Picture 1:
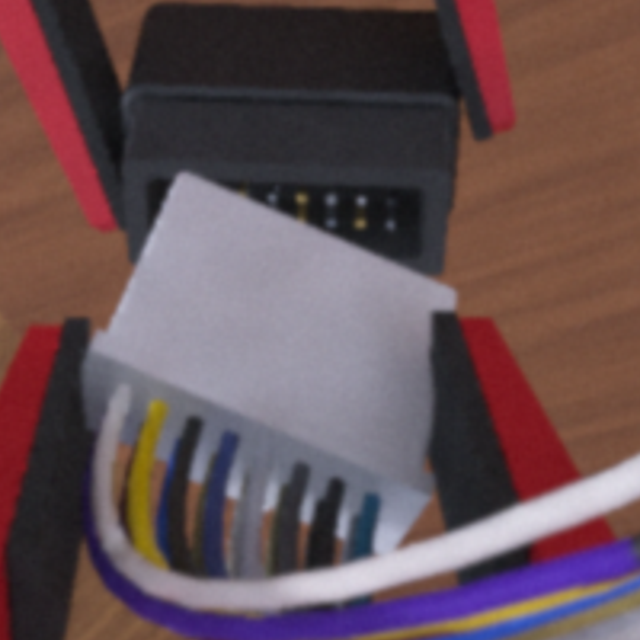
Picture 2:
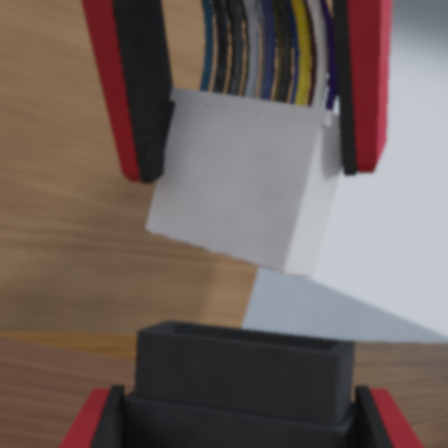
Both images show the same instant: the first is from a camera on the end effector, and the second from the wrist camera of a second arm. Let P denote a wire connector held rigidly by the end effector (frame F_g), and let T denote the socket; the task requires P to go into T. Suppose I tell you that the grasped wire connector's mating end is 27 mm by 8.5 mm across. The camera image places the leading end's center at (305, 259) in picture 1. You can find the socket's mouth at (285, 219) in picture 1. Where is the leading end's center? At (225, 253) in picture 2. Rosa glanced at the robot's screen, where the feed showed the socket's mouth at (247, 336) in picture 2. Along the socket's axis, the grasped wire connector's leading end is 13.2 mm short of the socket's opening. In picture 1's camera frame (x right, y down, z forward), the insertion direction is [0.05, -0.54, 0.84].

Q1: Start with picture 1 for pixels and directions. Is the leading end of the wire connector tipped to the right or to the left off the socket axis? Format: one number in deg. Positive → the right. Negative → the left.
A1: +10
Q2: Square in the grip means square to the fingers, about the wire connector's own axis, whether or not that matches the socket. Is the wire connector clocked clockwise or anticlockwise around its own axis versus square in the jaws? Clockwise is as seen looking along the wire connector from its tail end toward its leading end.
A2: clockwise
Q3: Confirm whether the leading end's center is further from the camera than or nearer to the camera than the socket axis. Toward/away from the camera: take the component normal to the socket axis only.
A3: nearer
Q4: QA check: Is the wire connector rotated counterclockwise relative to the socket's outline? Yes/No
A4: No
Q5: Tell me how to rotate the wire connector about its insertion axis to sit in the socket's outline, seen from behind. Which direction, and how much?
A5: Counterclockwise, 20 degrees
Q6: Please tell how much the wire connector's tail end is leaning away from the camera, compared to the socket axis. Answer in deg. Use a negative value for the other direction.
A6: +3
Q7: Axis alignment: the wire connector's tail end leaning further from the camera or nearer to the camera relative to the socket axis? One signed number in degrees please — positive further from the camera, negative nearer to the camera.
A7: +3
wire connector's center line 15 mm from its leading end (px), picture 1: (265, 383)
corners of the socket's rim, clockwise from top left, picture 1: (145, 177), (427, 187), (422, 260), (149, 249)
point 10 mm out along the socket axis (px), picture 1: (280, 287)
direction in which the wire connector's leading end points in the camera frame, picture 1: [0.22, -0.56, 0.80]
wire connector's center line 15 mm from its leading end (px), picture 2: (250, 155)
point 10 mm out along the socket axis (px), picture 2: (251, 273)
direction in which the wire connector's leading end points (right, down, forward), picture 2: [-0.24, 0.97, 0.07]
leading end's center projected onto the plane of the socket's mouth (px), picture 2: (220, 340)
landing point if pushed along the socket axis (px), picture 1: (310, 169)
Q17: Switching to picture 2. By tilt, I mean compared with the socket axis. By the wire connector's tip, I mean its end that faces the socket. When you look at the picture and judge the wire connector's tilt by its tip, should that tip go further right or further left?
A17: The tip should go further right.
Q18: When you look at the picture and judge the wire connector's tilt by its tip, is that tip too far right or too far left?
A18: The tip is too far left.
